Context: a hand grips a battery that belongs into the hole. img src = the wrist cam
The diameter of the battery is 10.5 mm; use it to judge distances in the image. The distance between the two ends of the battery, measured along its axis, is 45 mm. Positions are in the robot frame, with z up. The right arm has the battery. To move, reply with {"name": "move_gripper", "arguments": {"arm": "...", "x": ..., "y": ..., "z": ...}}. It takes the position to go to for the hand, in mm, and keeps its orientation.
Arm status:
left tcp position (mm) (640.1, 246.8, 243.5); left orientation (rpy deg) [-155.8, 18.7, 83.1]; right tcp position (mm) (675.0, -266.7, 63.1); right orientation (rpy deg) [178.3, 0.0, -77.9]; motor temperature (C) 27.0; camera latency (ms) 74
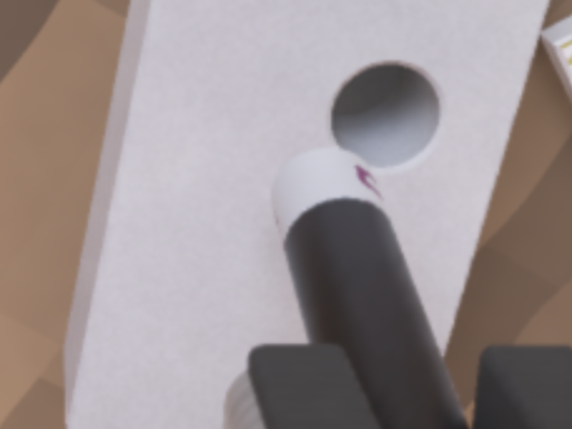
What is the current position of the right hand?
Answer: (675.0, -266.7, 63.1)

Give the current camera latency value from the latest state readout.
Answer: 74 ms

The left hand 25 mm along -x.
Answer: {"name": "move_gripper", "arguments": {"arm": "left", "x": 615.1, "y": 246.8, "z": 243.5}}
